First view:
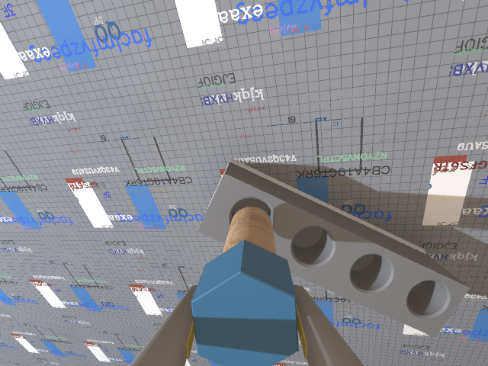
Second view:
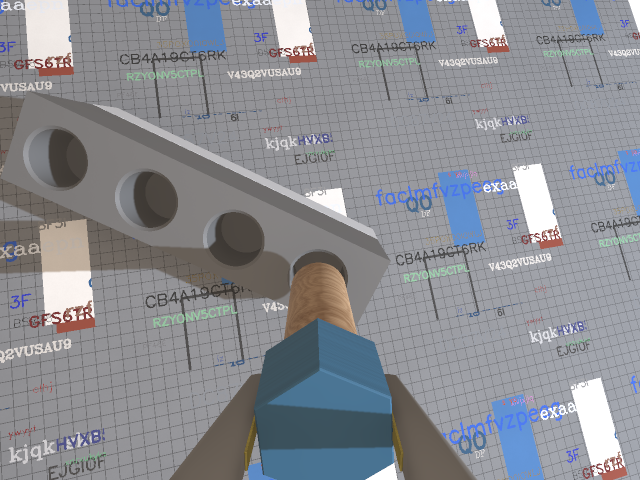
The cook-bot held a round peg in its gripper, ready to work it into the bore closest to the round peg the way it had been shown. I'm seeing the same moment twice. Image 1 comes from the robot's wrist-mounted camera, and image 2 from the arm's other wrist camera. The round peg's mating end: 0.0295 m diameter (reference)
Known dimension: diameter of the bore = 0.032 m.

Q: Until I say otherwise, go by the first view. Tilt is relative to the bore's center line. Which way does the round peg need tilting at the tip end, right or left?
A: Left

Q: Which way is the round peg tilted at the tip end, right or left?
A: Right

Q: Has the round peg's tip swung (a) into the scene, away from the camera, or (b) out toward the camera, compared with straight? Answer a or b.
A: a

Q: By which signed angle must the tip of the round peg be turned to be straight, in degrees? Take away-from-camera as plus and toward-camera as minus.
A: -2°

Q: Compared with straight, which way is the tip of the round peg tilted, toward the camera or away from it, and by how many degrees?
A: Away from the camera, 2°
